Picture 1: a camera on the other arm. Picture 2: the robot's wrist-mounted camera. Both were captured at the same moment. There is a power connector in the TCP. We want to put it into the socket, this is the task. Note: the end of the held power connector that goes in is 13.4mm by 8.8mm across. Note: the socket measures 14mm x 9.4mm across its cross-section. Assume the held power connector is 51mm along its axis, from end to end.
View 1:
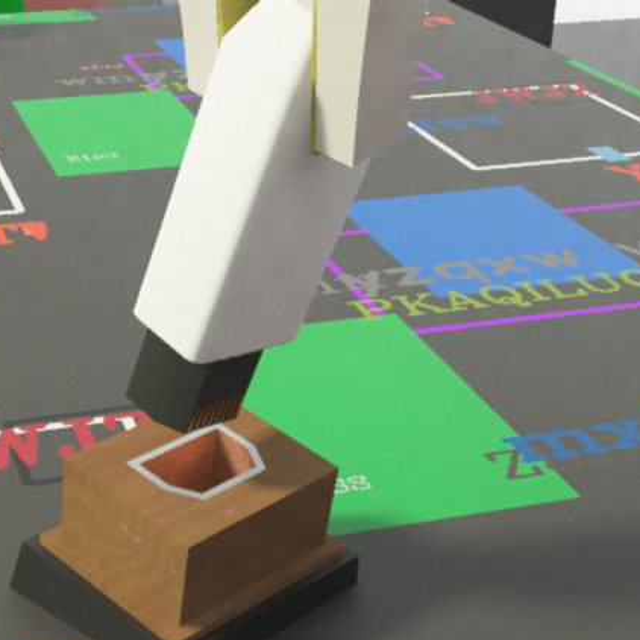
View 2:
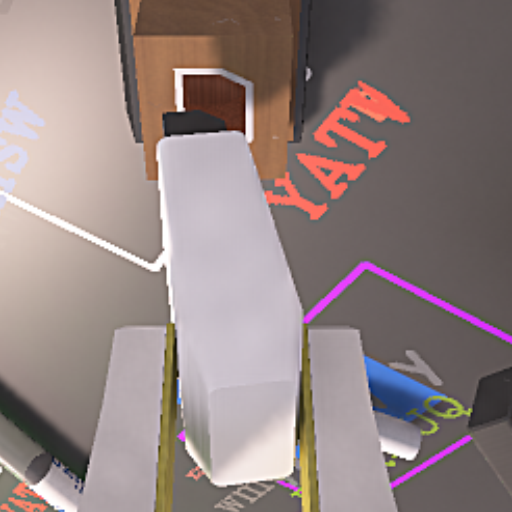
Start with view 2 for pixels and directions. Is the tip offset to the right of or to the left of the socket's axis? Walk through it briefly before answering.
Tip at (194, 150), socket at (214, 112)
Gap along the axis ≈ 7.4 mm
Pushed straight in, it lands at (196, 119)
Its miss has a component of 17.7 px to the left
Scale that way ≈ 6.56 px/mm
Offset = 17.7 / 6.56 = 2.7 mm
Answer: Left
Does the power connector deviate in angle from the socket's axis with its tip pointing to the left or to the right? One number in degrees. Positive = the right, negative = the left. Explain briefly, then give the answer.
Tip at (194, 150)
50 mm back along its center line: (251, 428)
If it were straight, that would be at (172, 483)
The difference has a component of 74.2 px to the right
At about 10.84 px/mm, that's 74.2 / 10.84 = 6.8 mm
Its back end leans asin(6.8 / 50) = 8° that way, so its tip points to the left
Answer: -8
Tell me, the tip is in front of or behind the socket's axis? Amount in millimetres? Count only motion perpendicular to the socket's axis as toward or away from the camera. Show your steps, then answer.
View 2: tip at (194, 150), socket at (214, 112)
View 1: tip at (186, 407), socket at (203, 462)
Let g be the gap along the axis, d the offset away from view 2's camera, and s the offset to the right in view 2
s ≈ -2.7 mm
In view 2 it looks 5.6 mm out along the axis: 0.6 g + 0.8 d + 0.02 s = 5.6
In view 1 it looks 6.6 mm out along the axis: 0.82 g - 0.4 d - 0.41 s = 6.6
Solving: g = 7.4 mm, d = 1.5 mm
Answer: Behind, 1.5 mm
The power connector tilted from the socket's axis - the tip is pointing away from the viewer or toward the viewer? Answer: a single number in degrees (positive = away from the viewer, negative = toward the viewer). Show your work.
Tip at (194, 150)
50 mm back along its center line: (251, 428)
If it were straight, that would be at (172, 483)
The difference has a component of 46.8 px toward the viewer
At about 5.77 px/mm, that's 46.8 / 5.77 = 8.1 mm
Its back end leans asin(8.1 / 50) = 9° that way, so its tip points away from the viewer
Answer: 9
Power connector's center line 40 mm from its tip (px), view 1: (299, 104)
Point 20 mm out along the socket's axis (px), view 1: (220, 324)
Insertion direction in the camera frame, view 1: [-0.11, 0.76, 0.64]
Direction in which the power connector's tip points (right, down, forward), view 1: [-0.32, 0.73, 0.61]
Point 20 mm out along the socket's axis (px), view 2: (211, 202)
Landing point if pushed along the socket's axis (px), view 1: (181, 456)
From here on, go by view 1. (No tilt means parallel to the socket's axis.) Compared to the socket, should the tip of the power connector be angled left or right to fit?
Right.
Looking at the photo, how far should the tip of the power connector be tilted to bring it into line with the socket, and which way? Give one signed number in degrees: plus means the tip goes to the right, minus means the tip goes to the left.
12°
